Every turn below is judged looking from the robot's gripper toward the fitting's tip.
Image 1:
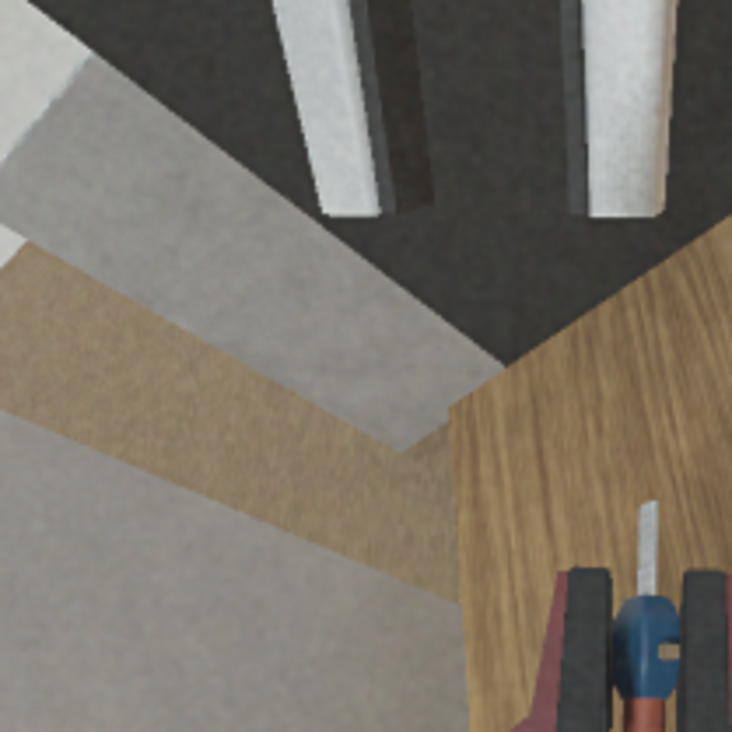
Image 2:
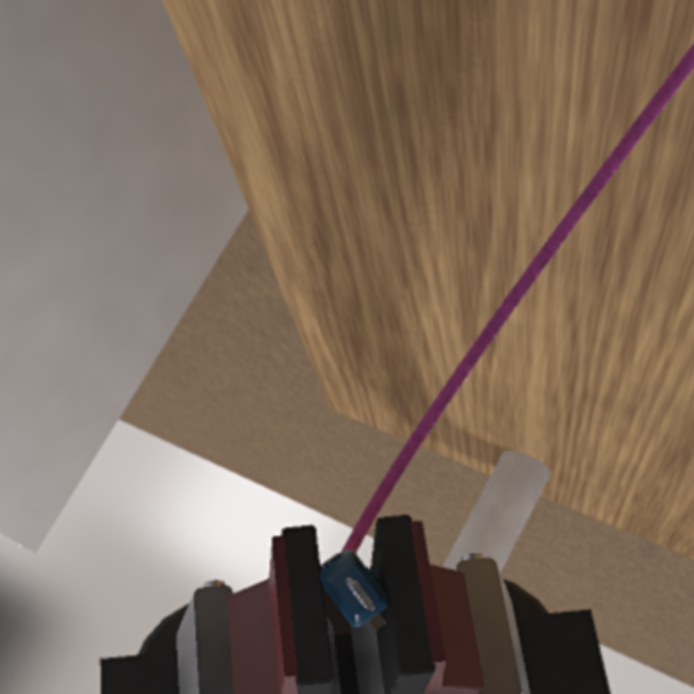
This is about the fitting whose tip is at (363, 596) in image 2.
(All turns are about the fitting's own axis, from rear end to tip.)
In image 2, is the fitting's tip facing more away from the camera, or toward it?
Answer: toward

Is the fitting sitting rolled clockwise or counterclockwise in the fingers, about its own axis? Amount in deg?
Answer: 30° clockwise
